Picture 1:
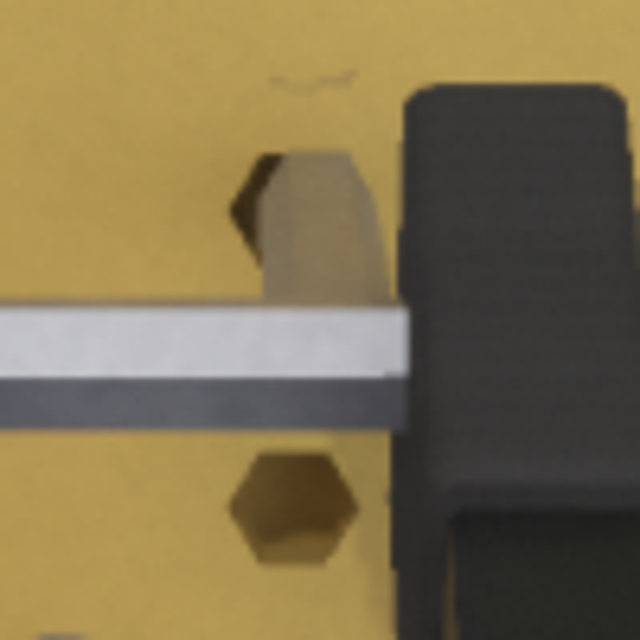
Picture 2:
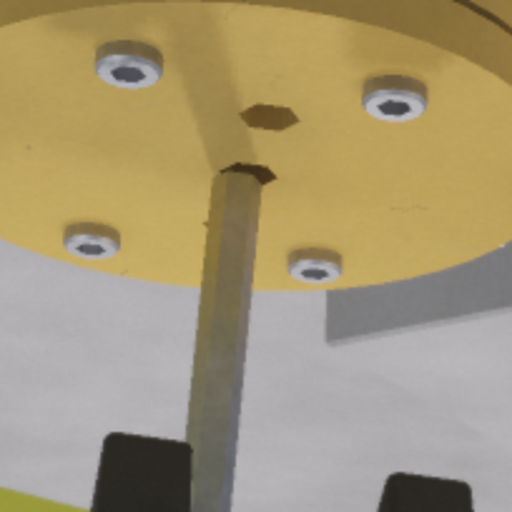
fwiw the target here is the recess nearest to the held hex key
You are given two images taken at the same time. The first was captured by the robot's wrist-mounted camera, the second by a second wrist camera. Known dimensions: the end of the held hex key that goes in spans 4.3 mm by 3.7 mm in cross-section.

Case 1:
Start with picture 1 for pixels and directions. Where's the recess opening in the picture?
(294, 212)
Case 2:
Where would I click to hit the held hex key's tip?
(316, 197)
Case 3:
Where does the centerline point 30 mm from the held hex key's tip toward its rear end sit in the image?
(329, 324)
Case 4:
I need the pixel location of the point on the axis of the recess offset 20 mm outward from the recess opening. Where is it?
(278, 293)
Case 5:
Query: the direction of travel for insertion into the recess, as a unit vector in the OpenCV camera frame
[-0.02, -0.08, 1.00]
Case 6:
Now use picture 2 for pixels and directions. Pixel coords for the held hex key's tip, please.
(237, 179)
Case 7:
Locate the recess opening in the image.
(248, 175)
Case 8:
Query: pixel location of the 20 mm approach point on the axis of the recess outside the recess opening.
(235, 397)
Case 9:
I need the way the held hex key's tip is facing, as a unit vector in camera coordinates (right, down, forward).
[0.06, -0.94, 0.34]
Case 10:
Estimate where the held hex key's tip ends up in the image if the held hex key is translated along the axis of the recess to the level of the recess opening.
(237, 176)
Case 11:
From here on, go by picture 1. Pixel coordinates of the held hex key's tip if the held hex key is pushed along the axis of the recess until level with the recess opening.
(317, 196)
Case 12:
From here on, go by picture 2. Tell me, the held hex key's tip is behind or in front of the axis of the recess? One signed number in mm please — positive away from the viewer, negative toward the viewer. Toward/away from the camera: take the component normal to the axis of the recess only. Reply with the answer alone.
+0.5
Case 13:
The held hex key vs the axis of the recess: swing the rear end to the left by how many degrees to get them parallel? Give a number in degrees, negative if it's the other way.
-2
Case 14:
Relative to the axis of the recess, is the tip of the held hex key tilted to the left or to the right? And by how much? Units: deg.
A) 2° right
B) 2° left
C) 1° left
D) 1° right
A
